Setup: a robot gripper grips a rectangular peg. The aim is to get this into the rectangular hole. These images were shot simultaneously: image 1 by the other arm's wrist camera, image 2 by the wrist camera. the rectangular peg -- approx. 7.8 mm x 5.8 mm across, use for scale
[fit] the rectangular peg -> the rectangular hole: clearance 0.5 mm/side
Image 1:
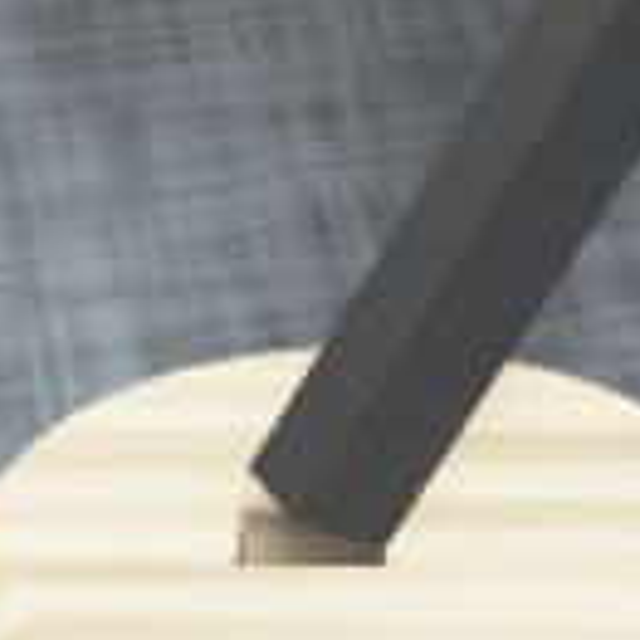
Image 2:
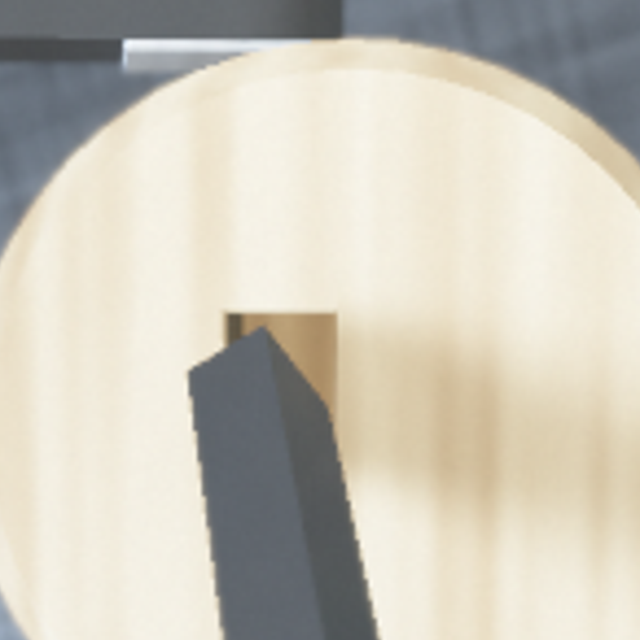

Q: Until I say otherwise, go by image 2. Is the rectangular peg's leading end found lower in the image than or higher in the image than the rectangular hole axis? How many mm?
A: 0 mm
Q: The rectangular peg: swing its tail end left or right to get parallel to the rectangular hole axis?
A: Left
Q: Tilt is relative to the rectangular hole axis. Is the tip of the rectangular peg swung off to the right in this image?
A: No.
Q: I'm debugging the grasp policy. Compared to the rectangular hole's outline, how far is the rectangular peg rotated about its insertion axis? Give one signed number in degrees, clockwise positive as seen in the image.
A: -33°
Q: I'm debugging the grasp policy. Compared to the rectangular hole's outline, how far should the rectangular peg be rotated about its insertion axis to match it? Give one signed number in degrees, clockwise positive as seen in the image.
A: 33°
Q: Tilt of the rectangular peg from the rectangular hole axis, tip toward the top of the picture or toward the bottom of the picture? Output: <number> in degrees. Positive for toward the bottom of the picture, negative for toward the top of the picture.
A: -31
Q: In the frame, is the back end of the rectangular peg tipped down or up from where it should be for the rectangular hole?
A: down
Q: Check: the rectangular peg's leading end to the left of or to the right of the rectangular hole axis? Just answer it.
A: Left
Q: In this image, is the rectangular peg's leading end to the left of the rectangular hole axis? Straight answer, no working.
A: Yes
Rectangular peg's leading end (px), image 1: (316, 509)
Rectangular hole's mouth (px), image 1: (312, 535)
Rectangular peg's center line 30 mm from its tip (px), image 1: (592, 73)
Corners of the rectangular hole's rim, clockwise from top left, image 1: (242, 508), (385, 509), (385, 564), (235, 563)
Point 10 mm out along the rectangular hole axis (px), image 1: (311, 386)
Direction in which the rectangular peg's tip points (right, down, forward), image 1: [-0.52, 0.81, 0.27]
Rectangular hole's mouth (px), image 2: (279, 382)
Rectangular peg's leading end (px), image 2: (258, 389)
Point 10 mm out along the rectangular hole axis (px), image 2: (273, 390)
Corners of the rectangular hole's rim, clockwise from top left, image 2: (226, 313), (333, 313), (333, 450), (226, 450)
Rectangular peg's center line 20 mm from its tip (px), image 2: (293, 587)
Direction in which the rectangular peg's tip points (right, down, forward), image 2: [-0.10, -0.60, 0.79]
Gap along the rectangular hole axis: 3 mm
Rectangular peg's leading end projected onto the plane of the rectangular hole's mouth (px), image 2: (260, 387)
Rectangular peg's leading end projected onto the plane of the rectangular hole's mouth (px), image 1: (317, 546)
